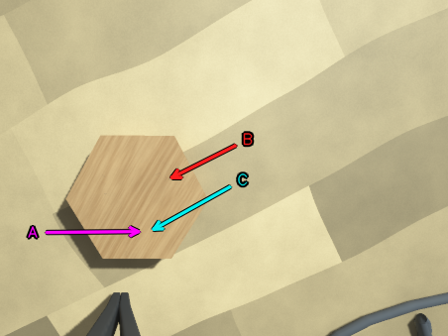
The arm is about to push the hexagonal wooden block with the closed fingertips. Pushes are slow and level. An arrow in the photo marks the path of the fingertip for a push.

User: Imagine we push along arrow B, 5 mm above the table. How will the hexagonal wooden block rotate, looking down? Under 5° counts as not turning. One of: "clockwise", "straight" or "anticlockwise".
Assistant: straight

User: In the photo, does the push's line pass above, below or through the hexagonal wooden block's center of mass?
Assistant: Through it

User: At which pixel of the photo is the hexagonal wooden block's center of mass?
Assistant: (137, 198)

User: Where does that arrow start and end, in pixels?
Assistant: From (235, 145) to (172, 177)
